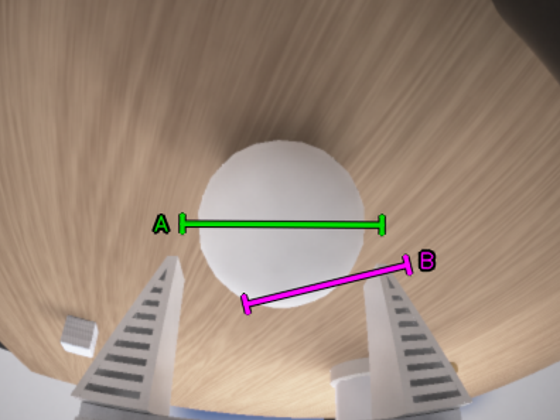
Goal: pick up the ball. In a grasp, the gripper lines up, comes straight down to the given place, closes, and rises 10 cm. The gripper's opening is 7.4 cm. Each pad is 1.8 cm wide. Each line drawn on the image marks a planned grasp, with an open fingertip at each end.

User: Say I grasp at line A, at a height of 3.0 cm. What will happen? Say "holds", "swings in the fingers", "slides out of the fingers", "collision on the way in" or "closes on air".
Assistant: holds
